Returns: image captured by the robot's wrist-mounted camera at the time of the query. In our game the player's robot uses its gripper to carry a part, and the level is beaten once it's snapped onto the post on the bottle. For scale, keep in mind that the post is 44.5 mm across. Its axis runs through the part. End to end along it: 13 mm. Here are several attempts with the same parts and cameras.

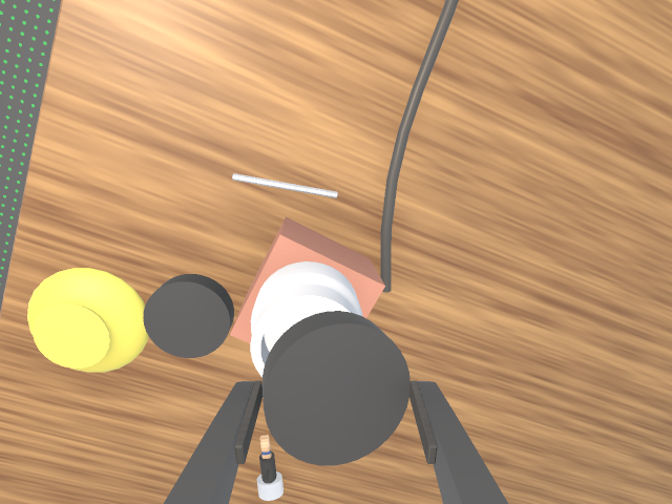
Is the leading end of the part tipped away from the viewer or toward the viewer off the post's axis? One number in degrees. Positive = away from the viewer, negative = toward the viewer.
7
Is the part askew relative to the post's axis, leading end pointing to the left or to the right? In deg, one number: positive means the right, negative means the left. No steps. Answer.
-9
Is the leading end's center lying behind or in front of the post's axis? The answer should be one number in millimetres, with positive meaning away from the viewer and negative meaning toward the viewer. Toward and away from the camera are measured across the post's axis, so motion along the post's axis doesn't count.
2.6
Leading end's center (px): (331, 376)
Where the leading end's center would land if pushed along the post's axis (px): (328, 353)
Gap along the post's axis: 15.2 mm

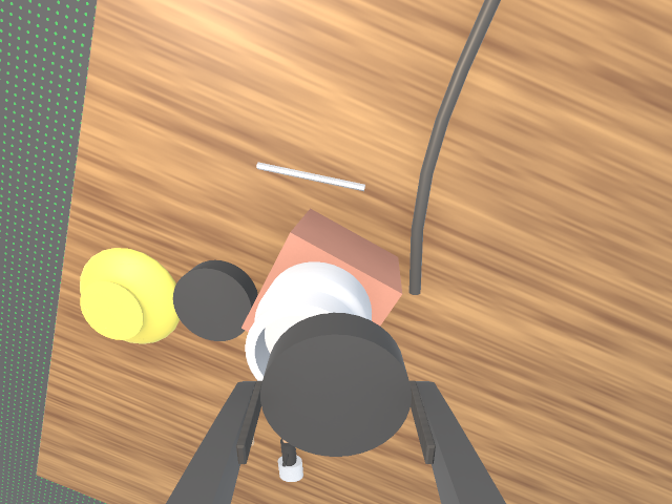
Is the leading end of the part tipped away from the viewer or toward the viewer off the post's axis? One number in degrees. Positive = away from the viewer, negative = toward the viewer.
2
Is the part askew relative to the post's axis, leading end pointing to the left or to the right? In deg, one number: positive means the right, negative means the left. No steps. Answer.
-7
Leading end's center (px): (336, 372)
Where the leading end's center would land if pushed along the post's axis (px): (337, 362)
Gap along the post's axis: 5.7 mm

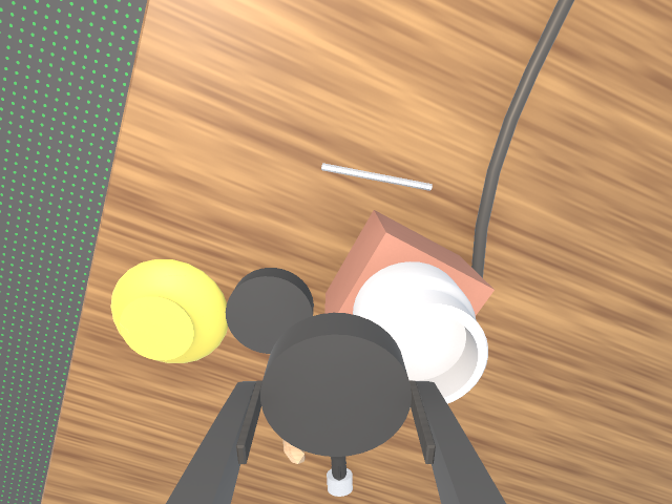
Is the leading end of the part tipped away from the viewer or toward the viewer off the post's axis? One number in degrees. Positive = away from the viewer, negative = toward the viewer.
-1
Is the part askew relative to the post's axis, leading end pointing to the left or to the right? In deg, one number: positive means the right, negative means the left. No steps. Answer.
1
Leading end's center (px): (336, 372)
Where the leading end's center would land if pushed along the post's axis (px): (335, 367)
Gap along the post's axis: 2.8 mm

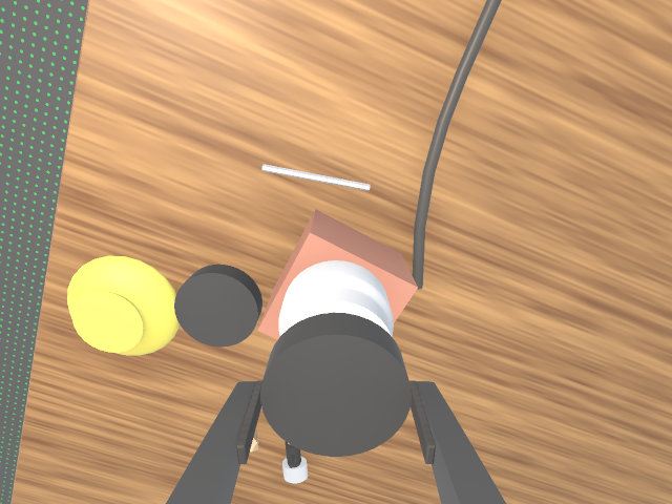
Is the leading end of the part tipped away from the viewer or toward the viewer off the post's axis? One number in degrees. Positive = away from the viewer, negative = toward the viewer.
0
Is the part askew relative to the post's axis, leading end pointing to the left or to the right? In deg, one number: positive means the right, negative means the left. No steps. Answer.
0
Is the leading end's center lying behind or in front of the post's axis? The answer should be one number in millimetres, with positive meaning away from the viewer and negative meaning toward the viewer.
0.0
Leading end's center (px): (336, 372)
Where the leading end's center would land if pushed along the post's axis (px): (336, 354)
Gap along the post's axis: 10.6 mm

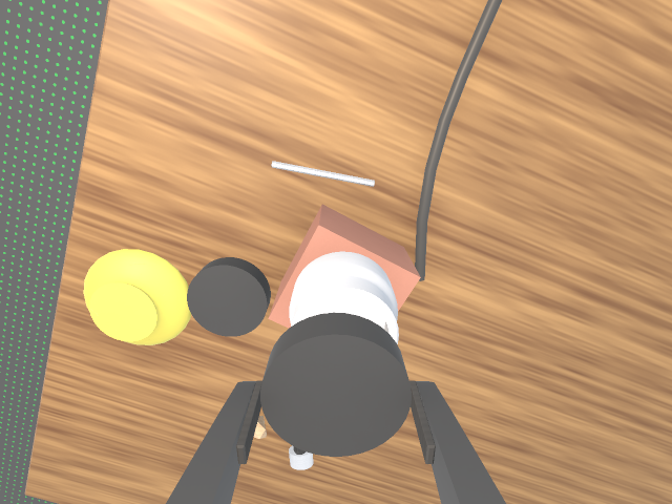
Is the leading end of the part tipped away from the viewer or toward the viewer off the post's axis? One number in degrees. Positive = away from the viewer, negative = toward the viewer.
0
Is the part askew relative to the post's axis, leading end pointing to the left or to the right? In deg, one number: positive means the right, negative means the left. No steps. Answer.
0
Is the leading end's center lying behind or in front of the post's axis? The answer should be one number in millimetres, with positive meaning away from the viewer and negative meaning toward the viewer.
0.7
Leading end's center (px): (336, 372)
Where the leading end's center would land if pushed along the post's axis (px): (336, 339)
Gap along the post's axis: 20.5 mm

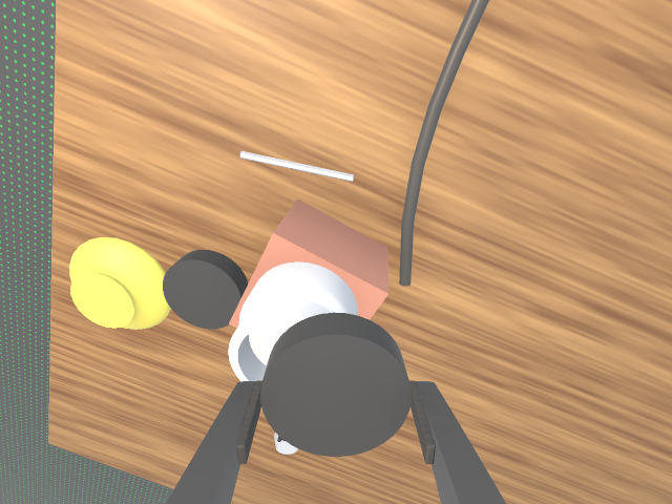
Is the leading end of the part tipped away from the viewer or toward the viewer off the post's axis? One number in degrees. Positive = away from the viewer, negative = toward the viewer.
8
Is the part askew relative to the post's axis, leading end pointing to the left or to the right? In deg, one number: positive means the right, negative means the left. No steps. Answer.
-5
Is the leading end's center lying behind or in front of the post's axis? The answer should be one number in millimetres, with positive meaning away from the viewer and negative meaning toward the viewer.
-7.1
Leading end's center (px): (336, 372)
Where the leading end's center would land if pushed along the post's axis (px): (337, 363)
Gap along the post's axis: 4.2 mm

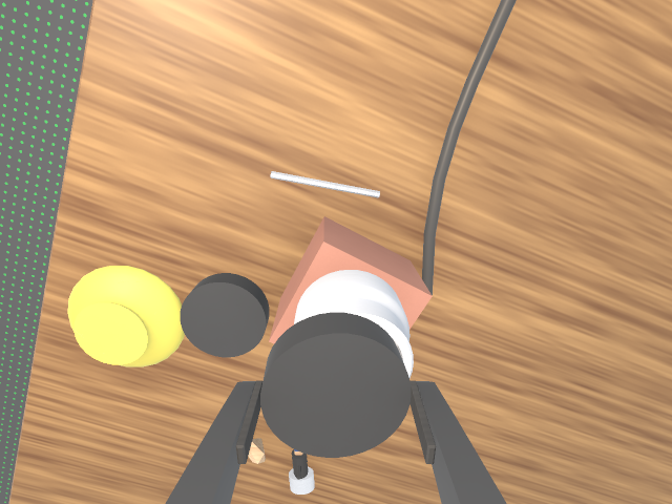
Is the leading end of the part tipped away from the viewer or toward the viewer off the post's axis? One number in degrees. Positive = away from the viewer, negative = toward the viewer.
1
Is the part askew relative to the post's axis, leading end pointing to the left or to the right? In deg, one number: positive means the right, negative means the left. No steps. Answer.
-2
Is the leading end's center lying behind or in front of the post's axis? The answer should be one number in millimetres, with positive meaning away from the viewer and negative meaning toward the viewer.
-2.9
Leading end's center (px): (334, 372)
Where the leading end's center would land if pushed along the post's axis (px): (334, 362)
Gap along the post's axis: 6.3 mm
